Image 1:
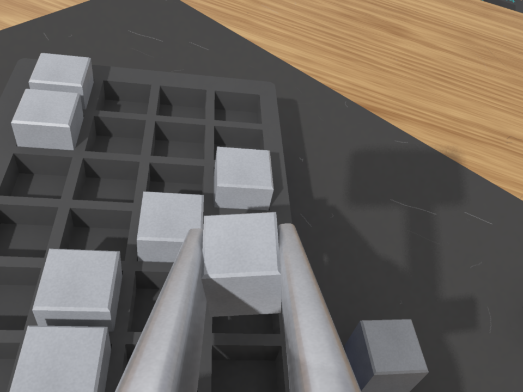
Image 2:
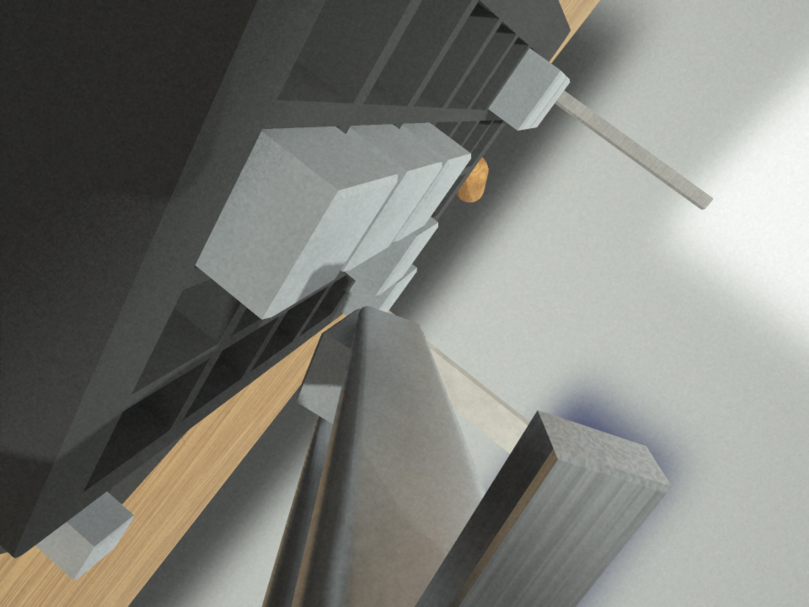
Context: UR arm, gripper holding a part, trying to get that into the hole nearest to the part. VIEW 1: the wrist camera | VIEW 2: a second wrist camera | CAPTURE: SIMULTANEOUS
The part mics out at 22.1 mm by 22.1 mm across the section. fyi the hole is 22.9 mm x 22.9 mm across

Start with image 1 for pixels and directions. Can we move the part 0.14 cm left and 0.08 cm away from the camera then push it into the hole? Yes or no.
No. That move goes the wrong way. Swing the part's rear end 10 degrees right and 4 degrees away from the camera, pivoting on its leading end. Shift the part 0.14 cm right and 0.08 cm away from the camera. Then slide it straight in.
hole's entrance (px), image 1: [245, 302]
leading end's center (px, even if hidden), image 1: [245, 285]
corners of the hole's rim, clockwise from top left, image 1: [212, 273], [275, 275], [280, 334], [211, 333]
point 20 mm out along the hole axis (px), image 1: [253, 271]
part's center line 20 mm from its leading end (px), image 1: [241, 251]
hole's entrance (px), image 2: [290, 327]
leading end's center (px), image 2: [326, 351]
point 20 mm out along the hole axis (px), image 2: [346, 372]
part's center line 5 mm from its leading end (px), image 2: [342, 360]
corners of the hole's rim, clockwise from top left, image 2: [288, 310], [328, 285], [292, 341], [250, 372]
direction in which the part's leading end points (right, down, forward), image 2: [-0.86, -0.48, 0.19]
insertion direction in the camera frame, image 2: [-0.78, -0.62, 0.09]
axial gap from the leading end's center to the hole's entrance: 1.23 cm
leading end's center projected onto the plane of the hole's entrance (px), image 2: [292, 323]
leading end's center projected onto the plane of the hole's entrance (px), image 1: [240, 303]
